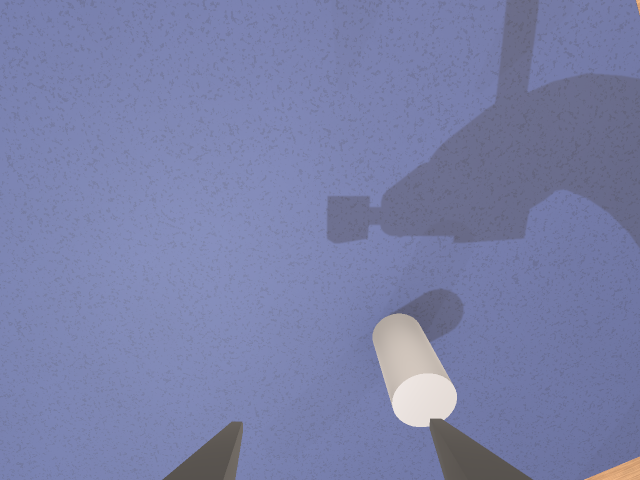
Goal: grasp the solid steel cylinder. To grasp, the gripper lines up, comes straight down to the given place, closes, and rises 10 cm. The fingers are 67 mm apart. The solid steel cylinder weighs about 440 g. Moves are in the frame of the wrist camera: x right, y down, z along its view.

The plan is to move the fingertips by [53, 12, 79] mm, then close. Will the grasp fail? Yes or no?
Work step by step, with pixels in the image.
Open fingertips: [365, 376] and [481, 374]
Their height above the table: 42 mm
Way in: clear.
The fingers overlap it by 20 mm from their tips.
Width at the pads: 33 mm
Once gripped, the pads press on it head-on.
Weight: about 440 g
Center of mass: [409, 364], 0 mm horizontally from the middle of where it's gripped
The pads can hold that.
Answer: No

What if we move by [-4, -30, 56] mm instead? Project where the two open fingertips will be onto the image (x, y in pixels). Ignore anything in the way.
[257, 310] and [389, 309]

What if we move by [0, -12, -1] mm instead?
[242, 391] and [430, 389]

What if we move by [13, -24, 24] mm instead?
[285, 339] and [443, 338]

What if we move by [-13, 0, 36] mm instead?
[232, 385] and [378, 383]

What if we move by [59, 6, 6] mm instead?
[404, 433] and [581, 430]

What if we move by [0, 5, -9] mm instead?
[237, 453] and [437, 449]
